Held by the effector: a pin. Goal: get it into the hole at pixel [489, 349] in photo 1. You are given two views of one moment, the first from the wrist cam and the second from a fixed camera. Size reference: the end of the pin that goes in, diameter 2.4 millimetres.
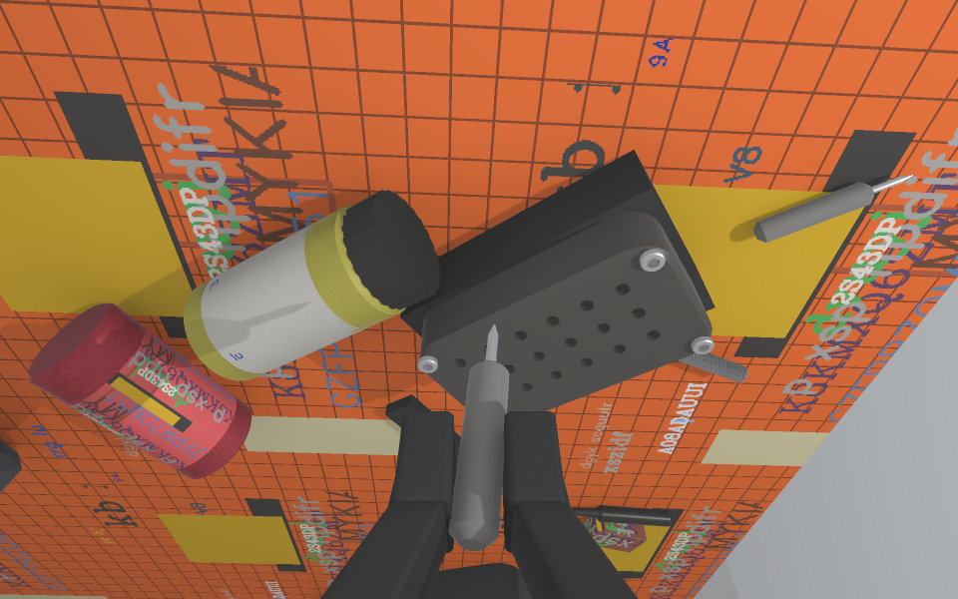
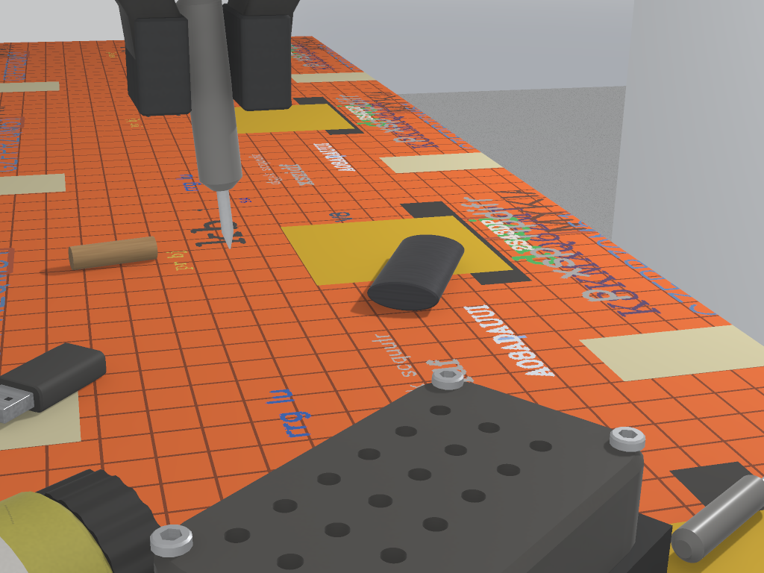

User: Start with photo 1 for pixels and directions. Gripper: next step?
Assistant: Swing the pin's rear end 5° to the right, pivoting on its tip. Move the pin 1.5 mm to the left and 44.7 mm away from the viewer. Then slide it straight in.
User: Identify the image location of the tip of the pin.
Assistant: (494, 324)
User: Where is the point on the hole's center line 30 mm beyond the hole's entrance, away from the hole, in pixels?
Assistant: (490, 427)
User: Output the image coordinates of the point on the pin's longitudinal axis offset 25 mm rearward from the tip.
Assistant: (485, 415)
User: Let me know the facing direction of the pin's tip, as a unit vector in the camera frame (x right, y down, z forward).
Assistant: [0.09, -0.66, 0.74]
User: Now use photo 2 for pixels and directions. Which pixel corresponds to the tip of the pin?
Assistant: (229, 248)
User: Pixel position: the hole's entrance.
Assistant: (284, 505)
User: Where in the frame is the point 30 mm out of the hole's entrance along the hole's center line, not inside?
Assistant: (282, 348)
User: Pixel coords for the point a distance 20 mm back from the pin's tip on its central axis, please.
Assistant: (217, 151)
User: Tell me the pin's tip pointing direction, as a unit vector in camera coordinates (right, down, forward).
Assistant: [0.07, 0.92, 0.38]
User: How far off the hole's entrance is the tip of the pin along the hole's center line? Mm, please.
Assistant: 32.7 mm
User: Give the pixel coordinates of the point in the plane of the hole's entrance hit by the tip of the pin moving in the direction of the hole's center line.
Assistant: (234, 396)
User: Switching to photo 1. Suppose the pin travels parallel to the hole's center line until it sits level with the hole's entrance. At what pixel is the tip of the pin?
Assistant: (491, 240)
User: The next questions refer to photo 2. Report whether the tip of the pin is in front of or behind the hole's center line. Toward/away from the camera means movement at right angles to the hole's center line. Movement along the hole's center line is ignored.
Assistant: Behind
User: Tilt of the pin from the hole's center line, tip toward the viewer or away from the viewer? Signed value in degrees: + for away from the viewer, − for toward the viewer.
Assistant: 1
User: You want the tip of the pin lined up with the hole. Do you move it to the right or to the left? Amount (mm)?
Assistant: 9.1 mm right
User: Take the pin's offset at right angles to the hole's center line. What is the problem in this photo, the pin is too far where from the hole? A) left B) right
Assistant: A
